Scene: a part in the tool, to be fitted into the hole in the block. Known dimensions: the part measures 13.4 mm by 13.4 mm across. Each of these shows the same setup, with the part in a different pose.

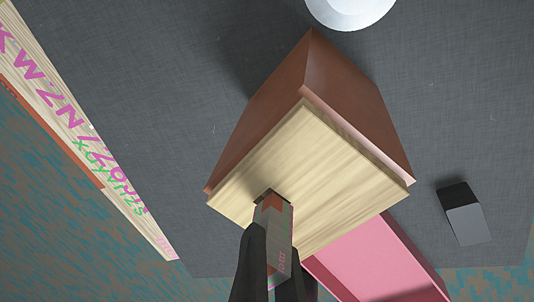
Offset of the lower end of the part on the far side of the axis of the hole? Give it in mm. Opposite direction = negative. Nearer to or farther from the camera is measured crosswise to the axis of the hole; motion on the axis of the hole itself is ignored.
1
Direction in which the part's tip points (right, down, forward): [0.10, -0.56, 0.83]
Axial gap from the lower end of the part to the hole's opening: 1 mm

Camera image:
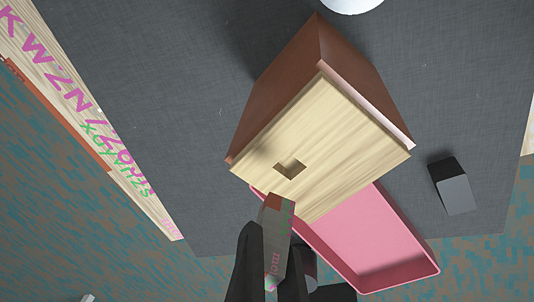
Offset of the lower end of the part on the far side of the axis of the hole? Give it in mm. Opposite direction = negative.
2
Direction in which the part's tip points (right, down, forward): [0.18, -0.63, 0.76]
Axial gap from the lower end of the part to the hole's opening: 27 mm

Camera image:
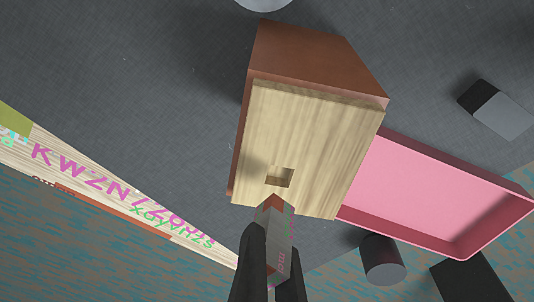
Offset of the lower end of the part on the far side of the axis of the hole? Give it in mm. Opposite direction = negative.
2
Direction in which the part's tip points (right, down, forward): [0.12, -0.55, 0.83]
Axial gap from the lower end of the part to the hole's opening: 21 mm

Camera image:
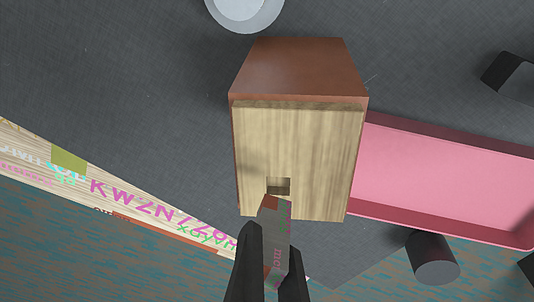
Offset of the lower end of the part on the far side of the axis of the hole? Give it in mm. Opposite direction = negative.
-8
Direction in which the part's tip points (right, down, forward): [0.10, -0.56, 0.83]
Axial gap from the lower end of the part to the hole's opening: 24 mm

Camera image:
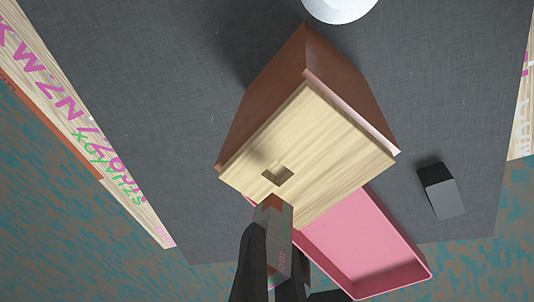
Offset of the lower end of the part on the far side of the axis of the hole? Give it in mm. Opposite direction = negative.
0
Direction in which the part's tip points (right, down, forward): [0.10, -0.56, 0.83]
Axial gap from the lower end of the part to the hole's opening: 25 mm

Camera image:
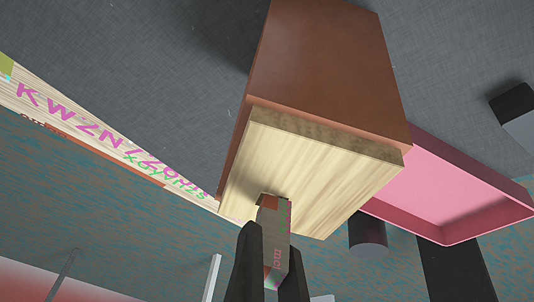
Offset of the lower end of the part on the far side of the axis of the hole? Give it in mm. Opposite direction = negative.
0
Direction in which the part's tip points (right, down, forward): [0.10, -0.56, 0.83]
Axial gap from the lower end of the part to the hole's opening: 2 mm

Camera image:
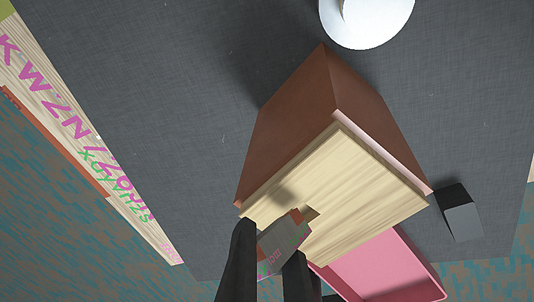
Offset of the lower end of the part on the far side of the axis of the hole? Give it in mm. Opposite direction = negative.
-4
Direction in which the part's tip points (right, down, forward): [0.48, -0.18, 0.86]
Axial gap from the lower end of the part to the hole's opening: 11 mm

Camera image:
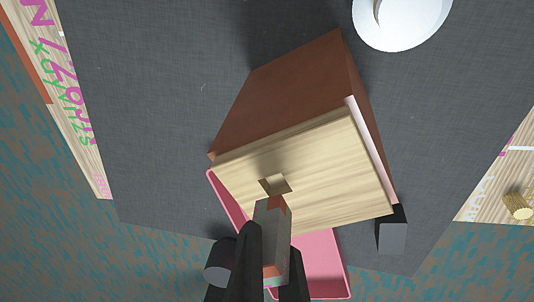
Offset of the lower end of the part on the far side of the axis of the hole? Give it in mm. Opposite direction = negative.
2
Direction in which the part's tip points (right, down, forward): [0.10, -0.56, 0.83]
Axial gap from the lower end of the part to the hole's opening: 12 mm
